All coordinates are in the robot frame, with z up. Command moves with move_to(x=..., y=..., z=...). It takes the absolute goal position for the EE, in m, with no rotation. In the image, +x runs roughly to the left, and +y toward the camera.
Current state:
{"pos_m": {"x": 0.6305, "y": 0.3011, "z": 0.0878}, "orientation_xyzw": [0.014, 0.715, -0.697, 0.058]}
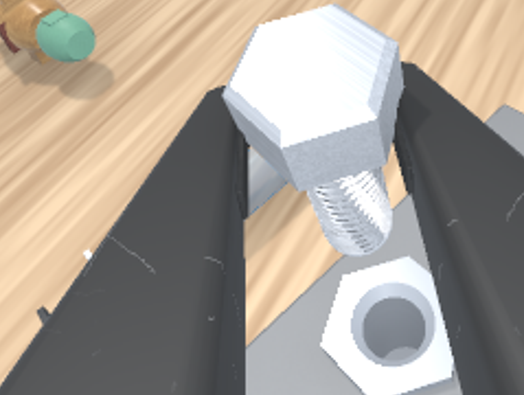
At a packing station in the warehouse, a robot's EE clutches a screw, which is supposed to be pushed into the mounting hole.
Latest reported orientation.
[0.014, 0.715, -0.697, 0.058]
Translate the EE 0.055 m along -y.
move_to(x=0.6305, y=0.2461, z=0.0878)
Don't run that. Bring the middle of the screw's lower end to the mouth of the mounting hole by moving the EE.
move_to(x=0.6288, y=0.3016, z=0.0574)
